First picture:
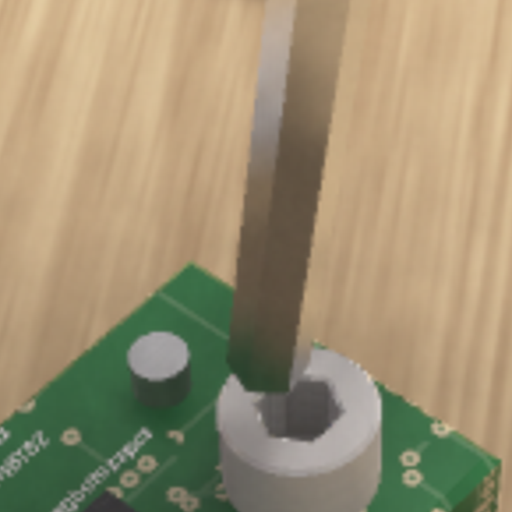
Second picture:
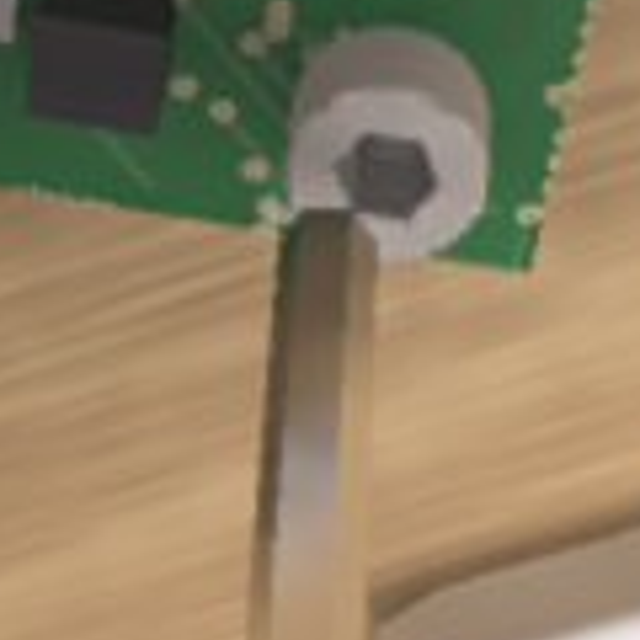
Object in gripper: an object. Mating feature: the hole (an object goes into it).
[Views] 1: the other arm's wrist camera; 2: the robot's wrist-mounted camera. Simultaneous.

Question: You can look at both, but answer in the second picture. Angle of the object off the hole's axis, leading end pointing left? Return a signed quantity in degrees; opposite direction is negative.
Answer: 1

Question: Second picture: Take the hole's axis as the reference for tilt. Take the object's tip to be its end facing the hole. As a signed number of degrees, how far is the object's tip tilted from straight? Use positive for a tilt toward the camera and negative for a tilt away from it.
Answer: +7°

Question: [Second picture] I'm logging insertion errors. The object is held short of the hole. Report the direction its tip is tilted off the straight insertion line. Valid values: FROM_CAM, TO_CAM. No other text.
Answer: TO_CAM

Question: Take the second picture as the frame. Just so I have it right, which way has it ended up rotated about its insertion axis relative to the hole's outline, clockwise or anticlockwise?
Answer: Anticlockwise

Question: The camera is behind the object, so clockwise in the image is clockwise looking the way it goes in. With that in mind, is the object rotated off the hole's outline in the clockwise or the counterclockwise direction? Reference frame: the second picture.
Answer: It's rotated off in the counterclockwise direction.
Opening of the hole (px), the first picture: (298, 406)
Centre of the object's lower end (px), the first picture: (267, 366)
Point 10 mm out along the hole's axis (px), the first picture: (295, 324)
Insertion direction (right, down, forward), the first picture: [0.07, 0.55, 0.83]
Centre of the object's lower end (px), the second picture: (328, 239)
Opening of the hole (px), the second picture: (386, 179)
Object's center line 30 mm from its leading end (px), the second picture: (306, 601)
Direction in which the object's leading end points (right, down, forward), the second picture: [-0.01, -0.70, 0.71]
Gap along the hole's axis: 8.2 mm
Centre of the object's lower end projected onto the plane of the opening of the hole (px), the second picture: (335, 170)
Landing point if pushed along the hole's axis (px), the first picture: (270, 432)
